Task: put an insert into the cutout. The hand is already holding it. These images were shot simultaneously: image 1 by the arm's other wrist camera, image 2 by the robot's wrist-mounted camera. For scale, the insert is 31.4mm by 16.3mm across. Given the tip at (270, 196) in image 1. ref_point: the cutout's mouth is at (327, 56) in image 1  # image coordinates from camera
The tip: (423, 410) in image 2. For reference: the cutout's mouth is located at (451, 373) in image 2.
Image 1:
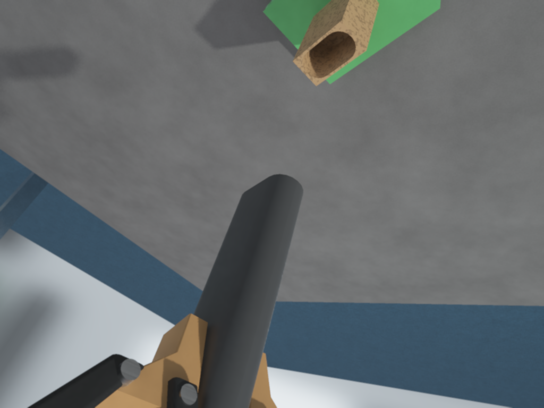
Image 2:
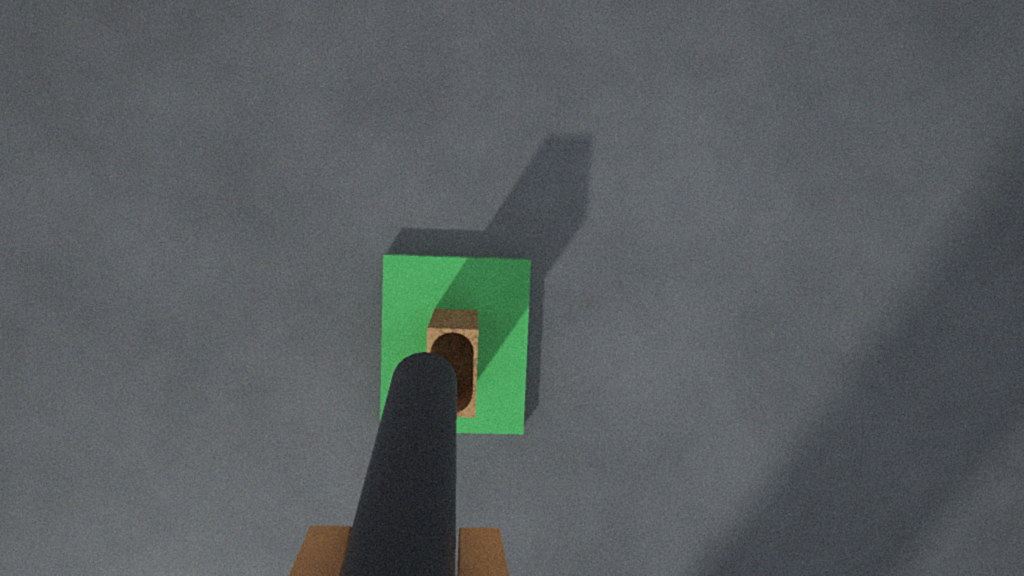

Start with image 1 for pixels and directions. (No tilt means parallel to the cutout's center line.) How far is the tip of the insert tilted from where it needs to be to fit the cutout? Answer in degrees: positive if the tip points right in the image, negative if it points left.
-2°

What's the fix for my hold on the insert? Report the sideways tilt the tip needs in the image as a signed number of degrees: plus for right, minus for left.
2°

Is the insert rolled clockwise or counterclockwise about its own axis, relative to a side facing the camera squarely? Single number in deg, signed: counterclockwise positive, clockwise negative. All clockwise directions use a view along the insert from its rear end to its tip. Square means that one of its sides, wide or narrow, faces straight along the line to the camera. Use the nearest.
-31

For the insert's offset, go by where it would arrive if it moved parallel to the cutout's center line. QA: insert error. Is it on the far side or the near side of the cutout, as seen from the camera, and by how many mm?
Far side, 13 mm

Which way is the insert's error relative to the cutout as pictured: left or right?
Left

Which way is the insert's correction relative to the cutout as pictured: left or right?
Right

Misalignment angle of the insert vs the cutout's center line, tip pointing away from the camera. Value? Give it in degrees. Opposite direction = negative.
6
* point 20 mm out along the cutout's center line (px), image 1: (319, 78)
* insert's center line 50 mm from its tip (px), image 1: (234, 305)
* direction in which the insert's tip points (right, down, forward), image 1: [0.24, -0.73, 0.64]
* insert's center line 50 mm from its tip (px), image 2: (410, 522)
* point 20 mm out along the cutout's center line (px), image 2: (449, 387)
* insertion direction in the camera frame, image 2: [-0.06, -0.12, 0.99]
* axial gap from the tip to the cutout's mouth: 87 mm
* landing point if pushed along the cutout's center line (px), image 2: (439, 342)
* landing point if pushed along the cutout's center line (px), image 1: (317, 74)
